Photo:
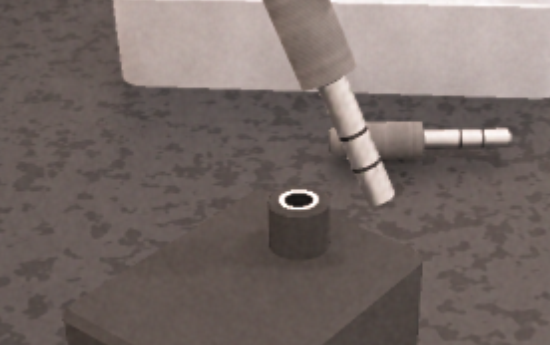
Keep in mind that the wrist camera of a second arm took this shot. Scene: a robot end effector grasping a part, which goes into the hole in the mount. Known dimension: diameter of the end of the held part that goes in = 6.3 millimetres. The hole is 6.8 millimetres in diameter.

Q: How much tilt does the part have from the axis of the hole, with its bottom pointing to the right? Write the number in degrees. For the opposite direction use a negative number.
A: 23
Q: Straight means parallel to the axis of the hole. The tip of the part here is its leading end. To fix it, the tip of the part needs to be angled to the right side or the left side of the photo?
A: It needs to be angled to the left side.
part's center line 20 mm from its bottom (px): (347, 119)
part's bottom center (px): (382, 202)
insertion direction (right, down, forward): [0.02, 0.81, 0.59]
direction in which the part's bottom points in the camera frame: [0.40, 0.82, 0.40]
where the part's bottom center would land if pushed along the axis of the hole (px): (382, 211)
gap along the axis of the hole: 0.002 m
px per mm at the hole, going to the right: 4.5
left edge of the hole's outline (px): (283, 199)
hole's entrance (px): (298, 199)
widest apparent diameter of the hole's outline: 30 px
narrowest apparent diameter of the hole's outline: 15 px
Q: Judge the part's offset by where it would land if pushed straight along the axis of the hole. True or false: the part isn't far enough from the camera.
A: True
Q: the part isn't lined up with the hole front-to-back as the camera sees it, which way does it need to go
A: back, away from the camera
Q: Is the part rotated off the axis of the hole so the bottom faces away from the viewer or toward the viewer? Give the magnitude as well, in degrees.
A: 9° toward
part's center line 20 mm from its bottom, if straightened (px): (385, 117)
